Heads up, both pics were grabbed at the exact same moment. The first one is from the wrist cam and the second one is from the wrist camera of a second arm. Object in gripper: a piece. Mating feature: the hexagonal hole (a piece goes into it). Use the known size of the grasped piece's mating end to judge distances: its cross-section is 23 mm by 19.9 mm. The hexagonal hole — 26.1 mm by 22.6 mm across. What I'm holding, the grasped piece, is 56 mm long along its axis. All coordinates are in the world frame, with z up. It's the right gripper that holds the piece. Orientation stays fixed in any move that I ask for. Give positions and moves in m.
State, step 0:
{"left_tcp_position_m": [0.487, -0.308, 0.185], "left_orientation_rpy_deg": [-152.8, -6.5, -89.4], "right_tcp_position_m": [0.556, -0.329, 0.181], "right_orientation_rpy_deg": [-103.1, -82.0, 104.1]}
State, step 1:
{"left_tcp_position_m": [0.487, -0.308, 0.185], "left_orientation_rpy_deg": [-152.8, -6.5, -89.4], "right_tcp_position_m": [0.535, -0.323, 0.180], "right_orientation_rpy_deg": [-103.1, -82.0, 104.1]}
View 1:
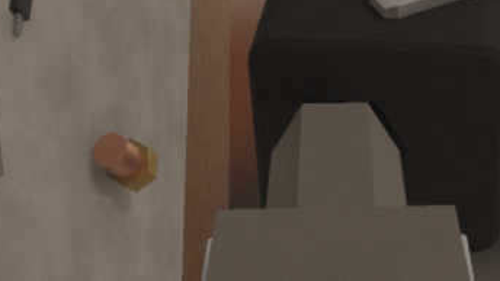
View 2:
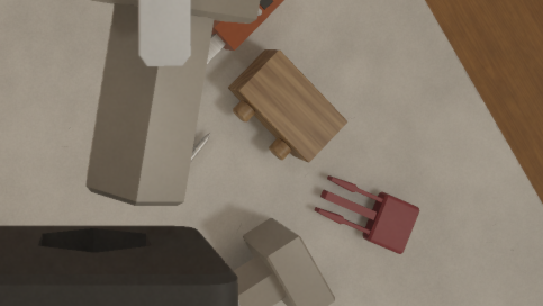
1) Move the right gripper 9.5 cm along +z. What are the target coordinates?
[0.535, -0.323, 0.275]

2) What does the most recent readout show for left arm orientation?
[-152.8, -6.5, -89.4]

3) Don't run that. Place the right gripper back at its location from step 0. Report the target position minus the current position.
[0.021, -0.006, 0.001]
